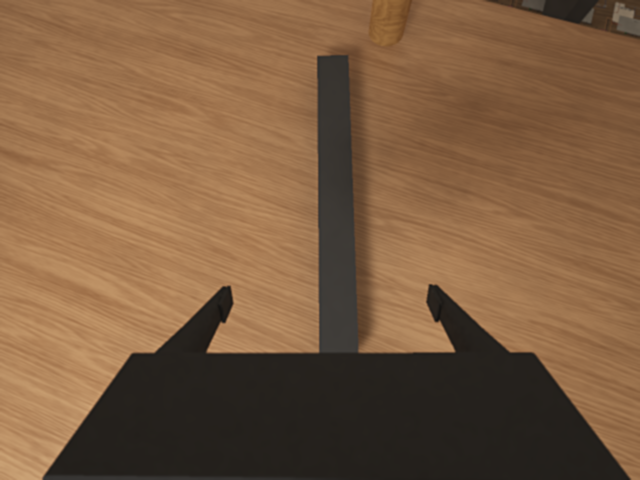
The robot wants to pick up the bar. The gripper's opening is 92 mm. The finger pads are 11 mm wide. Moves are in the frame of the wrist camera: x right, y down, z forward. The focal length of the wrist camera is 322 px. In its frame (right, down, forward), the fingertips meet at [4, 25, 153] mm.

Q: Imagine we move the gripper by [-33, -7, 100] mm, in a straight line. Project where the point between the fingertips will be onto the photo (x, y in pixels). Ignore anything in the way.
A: [283, 262]

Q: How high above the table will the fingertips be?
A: 19 mm

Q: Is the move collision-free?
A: No.
